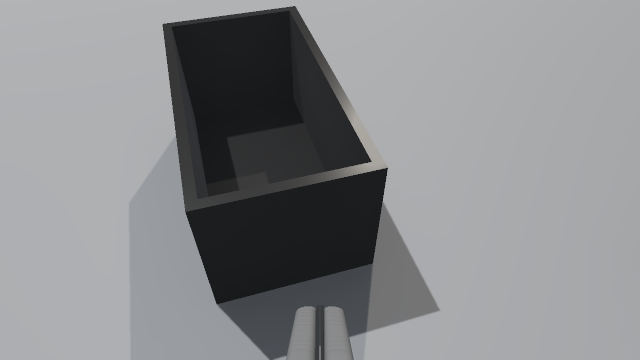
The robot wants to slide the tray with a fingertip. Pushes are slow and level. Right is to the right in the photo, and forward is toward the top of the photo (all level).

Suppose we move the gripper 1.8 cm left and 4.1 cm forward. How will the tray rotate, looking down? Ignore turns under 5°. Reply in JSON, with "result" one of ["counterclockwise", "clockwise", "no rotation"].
{"result": "no rotation"}

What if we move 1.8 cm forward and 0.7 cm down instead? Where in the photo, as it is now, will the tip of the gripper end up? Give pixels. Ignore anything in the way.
(320, 273)
